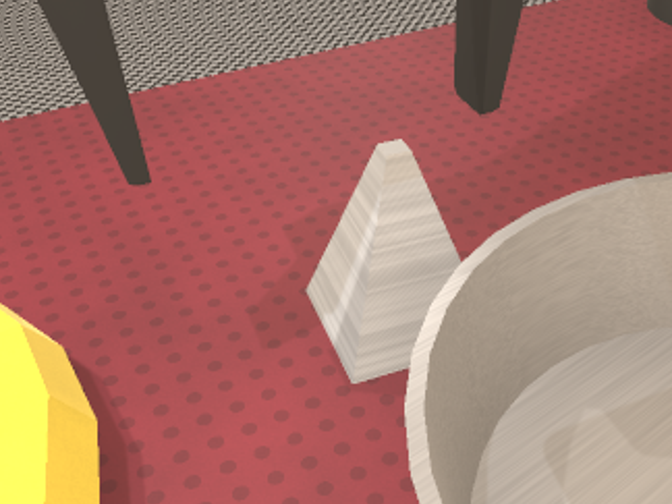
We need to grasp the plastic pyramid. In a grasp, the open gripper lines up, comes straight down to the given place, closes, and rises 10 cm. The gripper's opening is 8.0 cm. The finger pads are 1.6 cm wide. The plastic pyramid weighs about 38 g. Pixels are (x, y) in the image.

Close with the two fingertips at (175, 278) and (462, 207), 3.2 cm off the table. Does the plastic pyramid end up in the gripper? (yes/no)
yes
